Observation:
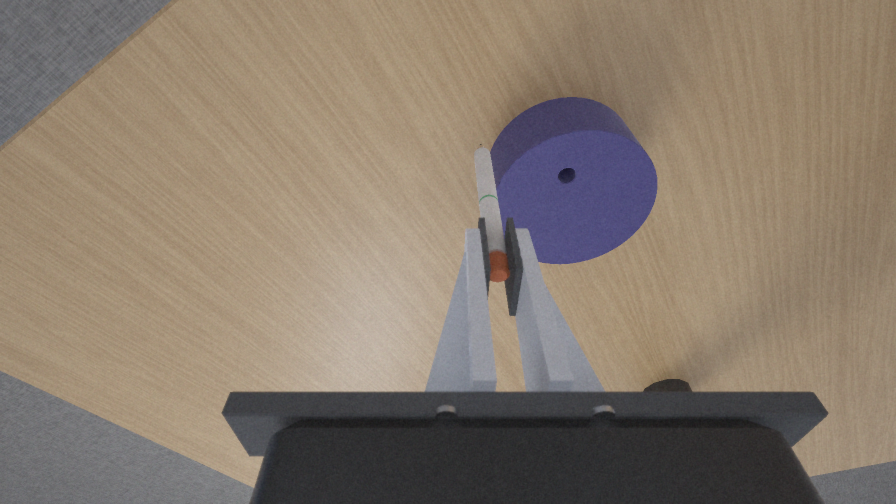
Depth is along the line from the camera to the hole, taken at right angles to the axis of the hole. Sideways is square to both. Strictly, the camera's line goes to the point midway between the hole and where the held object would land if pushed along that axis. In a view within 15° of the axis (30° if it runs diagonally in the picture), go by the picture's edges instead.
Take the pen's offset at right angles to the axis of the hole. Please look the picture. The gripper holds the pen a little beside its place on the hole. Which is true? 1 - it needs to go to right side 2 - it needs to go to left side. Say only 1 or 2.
1
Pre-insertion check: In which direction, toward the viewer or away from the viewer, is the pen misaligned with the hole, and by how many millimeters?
Toward the viewer, 34 mm
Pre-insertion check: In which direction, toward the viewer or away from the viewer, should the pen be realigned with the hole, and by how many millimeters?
Away from the viewer, 34 mm
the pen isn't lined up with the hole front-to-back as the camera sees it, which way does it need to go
back, away from the camera
